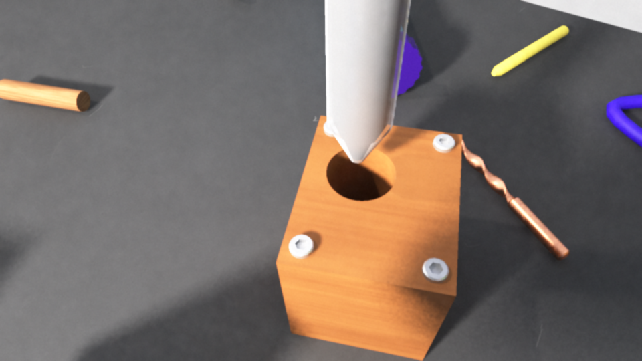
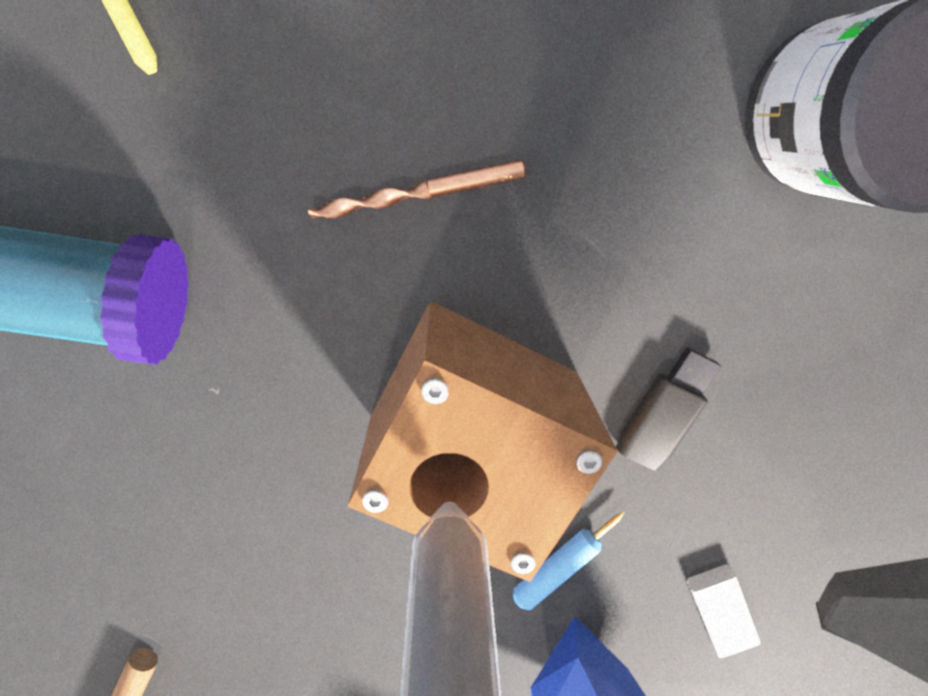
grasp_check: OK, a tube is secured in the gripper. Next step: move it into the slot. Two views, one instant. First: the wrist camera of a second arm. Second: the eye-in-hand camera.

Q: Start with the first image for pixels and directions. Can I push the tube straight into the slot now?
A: Yes. It's lined up and straight, so push it straight in.
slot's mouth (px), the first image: (361, 172)
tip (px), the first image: (357, 157)
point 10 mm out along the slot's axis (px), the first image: (362, 150)
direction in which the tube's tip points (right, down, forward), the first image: [0.02, 0.61, 0.79]
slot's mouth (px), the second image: (449, 487)
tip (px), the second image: (449, 509)
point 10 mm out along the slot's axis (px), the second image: (449, 510)
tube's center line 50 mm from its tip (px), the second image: (450, 676)
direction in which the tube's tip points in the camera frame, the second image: [-0.03, -0.34, 0.94]
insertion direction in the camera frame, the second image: [-0.03, -0.34, 0.94]
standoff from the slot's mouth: 7.4 mm
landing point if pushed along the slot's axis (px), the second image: (449, 492)
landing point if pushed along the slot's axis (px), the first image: (356, 173)
